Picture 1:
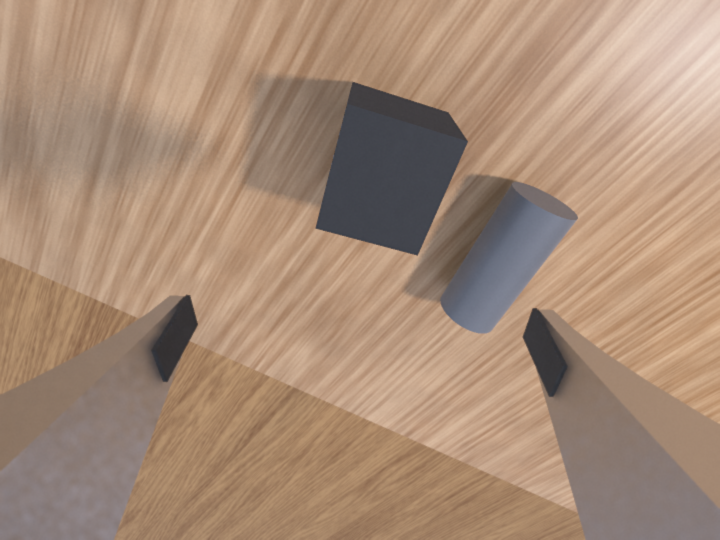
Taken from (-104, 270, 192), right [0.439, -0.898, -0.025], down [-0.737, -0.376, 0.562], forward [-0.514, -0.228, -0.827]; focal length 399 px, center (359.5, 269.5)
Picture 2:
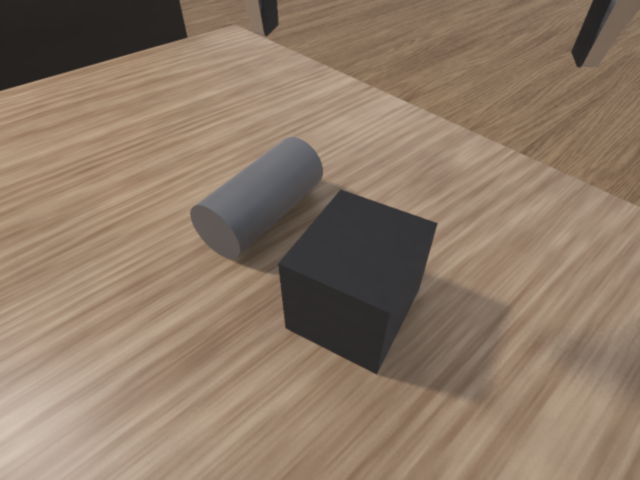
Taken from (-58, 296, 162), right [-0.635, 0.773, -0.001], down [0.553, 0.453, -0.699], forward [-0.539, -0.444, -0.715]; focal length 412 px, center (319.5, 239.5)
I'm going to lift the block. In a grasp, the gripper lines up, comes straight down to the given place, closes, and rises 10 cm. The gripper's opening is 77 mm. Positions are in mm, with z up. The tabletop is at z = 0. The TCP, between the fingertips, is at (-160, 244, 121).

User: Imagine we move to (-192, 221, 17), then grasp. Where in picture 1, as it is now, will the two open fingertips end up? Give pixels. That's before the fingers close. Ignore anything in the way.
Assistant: (303, 236) and (456, 242)

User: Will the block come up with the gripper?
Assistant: No.

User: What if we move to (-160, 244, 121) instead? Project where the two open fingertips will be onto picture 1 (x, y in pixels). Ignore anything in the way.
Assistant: (194, 311) and (525, 323)

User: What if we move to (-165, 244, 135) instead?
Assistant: (163, 371) and (531, 385)

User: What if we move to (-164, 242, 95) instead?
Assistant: (232, 265) and (494, 275)

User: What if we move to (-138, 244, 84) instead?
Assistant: (260, 171) and (534, 181)
